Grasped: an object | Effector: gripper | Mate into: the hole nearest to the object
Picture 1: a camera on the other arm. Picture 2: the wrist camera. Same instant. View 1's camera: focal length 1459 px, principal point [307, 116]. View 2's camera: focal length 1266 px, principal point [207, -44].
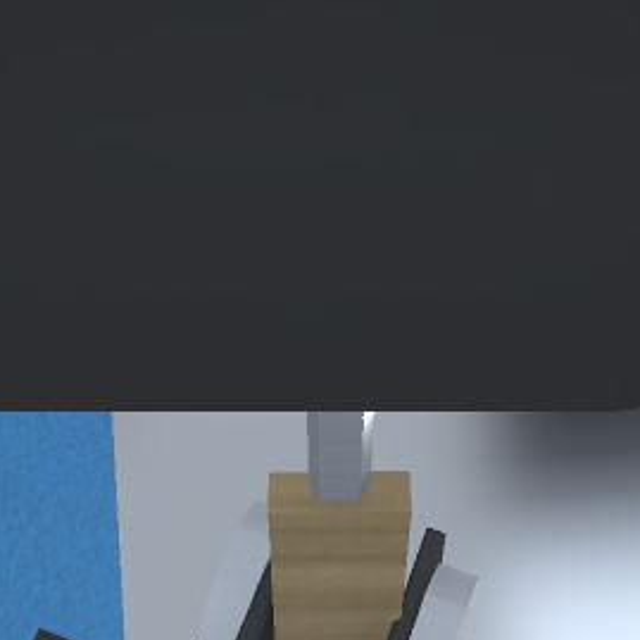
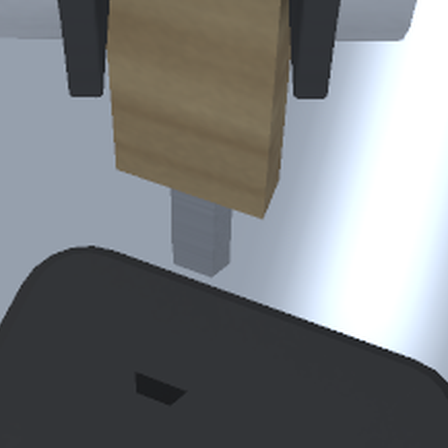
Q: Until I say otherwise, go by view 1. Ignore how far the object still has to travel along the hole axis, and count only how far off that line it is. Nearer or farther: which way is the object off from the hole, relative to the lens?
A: Farther
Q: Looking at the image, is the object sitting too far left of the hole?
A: Yes
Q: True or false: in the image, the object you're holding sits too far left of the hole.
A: True
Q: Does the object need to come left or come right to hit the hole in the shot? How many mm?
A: Right, 3.5 mm
